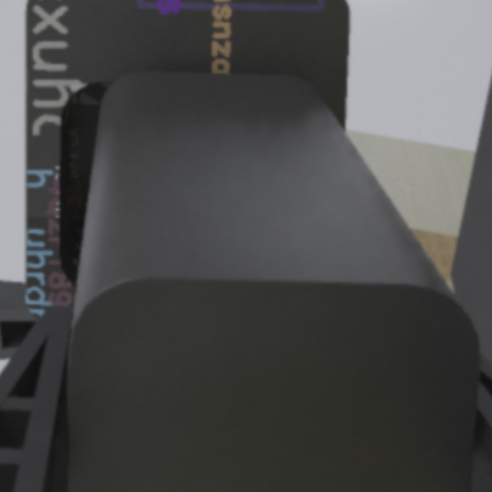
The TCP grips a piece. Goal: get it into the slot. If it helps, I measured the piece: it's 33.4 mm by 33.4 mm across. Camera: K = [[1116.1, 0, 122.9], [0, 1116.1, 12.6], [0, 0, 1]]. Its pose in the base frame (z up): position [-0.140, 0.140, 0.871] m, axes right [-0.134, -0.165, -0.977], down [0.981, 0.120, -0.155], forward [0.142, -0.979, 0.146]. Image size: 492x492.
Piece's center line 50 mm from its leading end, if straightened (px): [232, 319]
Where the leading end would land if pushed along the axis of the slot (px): [209, 175]
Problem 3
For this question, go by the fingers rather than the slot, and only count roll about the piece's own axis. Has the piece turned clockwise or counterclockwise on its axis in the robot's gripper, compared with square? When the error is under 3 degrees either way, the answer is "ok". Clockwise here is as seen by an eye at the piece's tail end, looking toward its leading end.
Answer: ok
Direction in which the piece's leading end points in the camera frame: [0.01, -0.17, 0.99]
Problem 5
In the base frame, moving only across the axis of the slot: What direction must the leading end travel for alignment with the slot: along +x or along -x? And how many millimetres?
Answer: +x, 3.6 mm
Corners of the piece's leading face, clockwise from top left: [100, 69], [328, 75], [315, 290], [96, 284]
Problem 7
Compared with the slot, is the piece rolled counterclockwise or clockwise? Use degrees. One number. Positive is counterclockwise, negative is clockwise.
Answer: -0.7
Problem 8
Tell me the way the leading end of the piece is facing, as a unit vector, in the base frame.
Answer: [-0.02, -0.99, 0.16]
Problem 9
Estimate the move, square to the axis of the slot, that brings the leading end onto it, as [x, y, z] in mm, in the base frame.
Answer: [3.6, 0.7, 5.2]
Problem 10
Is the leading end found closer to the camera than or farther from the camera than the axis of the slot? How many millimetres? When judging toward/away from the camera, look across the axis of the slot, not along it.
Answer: Closer, 2.2 mm
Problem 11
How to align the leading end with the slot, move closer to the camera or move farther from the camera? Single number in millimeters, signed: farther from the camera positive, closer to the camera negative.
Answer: 2.2
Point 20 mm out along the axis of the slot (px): [173, 236]
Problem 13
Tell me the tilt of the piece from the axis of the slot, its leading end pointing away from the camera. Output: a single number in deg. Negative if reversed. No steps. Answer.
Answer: -1.6
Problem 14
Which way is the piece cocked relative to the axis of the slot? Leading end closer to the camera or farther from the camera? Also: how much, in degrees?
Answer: Closer, 1.6 degrees
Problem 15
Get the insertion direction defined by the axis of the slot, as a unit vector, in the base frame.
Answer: [0.00, -0.99, 0.14]
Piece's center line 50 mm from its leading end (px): [240, 331]
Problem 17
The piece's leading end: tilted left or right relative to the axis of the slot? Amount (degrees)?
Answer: Left, 0.8 degrees
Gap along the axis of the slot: 3.7 mm
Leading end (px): [210, 181]
